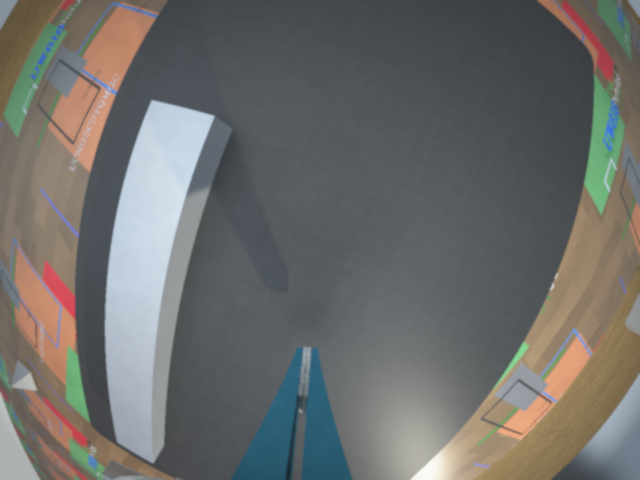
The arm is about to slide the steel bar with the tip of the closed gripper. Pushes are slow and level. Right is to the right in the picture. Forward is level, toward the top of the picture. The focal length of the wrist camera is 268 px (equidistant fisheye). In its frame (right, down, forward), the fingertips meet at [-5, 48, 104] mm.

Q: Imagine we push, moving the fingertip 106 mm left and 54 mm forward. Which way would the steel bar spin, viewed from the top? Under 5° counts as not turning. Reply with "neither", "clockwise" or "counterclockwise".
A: counterclockwise

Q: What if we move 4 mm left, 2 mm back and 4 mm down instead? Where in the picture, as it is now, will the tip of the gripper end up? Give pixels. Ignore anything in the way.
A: [298, 354]

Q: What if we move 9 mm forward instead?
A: [306, 337]
